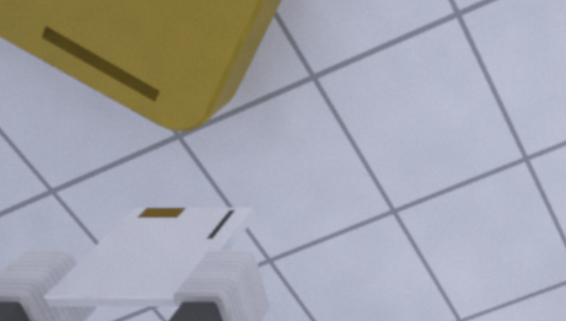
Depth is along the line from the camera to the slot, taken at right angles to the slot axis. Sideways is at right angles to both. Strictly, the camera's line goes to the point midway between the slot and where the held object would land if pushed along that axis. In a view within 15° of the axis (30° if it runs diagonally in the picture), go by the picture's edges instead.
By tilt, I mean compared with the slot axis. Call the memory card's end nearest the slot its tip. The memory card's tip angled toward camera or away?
toward
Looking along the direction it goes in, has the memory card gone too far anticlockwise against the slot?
Yes
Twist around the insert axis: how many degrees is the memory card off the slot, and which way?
36°, counterclockwise
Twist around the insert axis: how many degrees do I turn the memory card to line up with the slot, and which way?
36°, clockwise
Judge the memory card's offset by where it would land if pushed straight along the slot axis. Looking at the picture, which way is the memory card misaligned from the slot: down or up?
Down
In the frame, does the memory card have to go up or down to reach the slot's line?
It has to go up in the frame.
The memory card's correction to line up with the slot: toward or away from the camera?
Away
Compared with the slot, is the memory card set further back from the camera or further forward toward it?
Further forward
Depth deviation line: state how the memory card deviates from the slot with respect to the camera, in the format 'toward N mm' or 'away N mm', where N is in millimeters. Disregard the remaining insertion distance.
toward 12.5 mm
